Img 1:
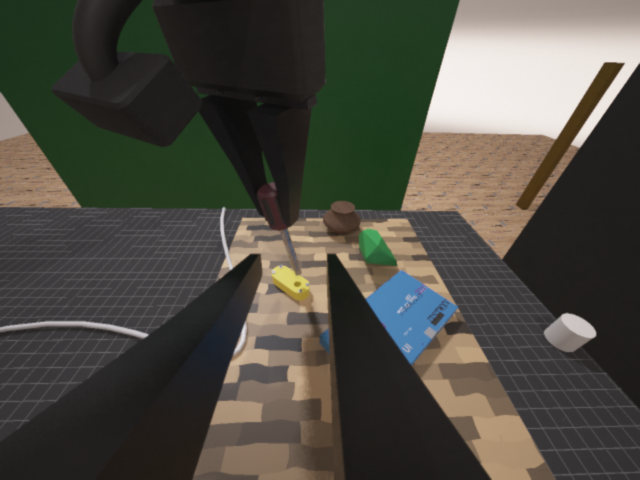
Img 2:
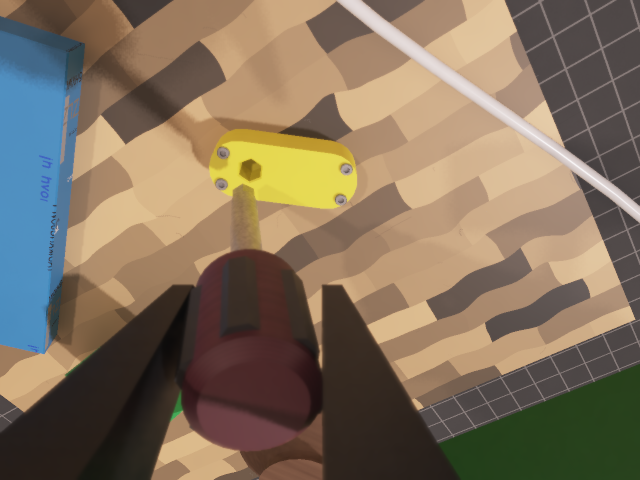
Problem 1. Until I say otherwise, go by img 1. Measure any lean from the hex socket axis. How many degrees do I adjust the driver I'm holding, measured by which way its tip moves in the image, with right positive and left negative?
-11°

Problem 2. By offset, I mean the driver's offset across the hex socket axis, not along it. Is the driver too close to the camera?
No.

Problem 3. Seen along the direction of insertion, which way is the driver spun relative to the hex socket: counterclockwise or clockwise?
It's spun counterclockwise.

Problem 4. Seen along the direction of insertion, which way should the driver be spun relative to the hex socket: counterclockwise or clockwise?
It should be spun clockwise.

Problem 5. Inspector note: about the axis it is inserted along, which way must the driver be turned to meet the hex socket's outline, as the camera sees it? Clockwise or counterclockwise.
clockwise

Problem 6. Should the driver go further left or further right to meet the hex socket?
left

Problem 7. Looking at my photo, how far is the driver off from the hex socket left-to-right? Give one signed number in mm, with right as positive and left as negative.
+1.6 mm
